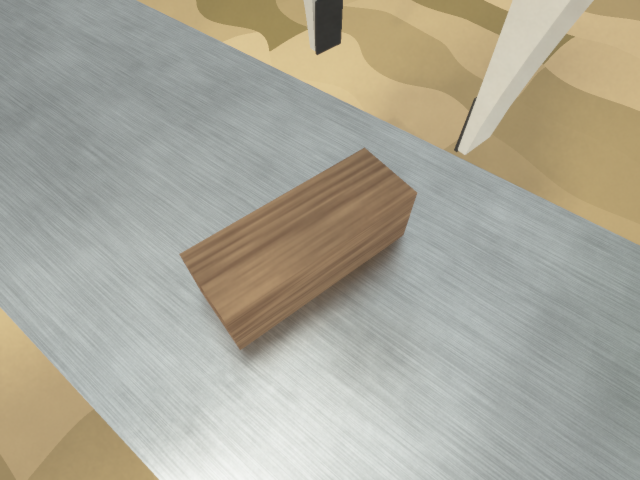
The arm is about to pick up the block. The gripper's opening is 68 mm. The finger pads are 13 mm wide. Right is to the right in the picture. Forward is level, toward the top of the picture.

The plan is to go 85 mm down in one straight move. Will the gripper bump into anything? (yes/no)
yes
